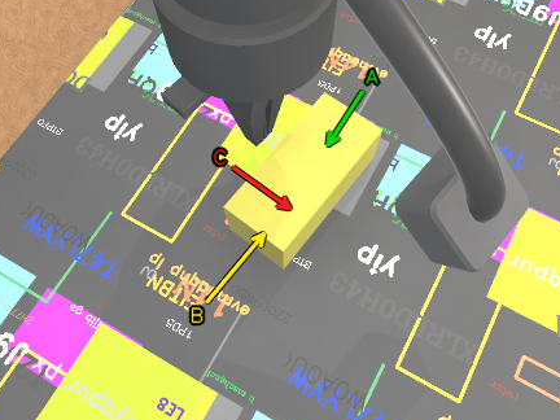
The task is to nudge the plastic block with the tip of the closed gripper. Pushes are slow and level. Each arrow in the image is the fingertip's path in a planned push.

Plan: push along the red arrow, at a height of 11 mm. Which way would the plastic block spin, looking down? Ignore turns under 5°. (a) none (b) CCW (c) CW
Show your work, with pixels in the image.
The push goes from (233, 168) to (289, 208).
In the image, it goes mostly right.
The center of mass is at (304, 180). Projected to the push's height, it's at (303, 185).
The push's line passes below the center of mass.
Pushing right, below the center of mass, turns it counterclockwise.
Answer: b
